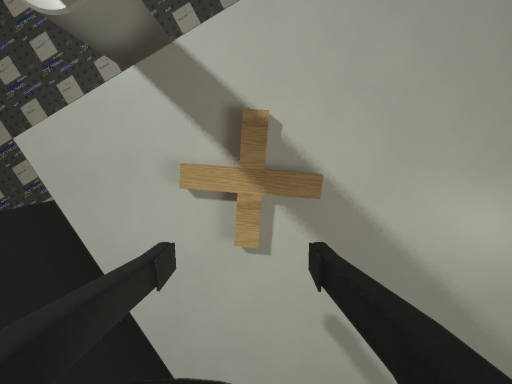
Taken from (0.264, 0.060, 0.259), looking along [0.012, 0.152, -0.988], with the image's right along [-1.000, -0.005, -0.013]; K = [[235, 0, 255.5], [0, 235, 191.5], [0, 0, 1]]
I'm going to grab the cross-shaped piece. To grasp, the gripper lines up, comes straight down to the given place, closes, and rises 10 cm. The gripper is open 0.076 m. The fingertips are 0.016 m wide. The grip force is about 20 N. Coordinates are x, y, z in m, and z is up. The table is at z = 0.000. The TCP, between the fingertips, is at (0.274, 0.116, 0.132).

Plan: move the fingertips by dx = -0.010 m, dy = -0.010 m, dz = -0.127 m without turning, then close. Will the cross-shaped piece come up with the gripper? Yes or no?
No
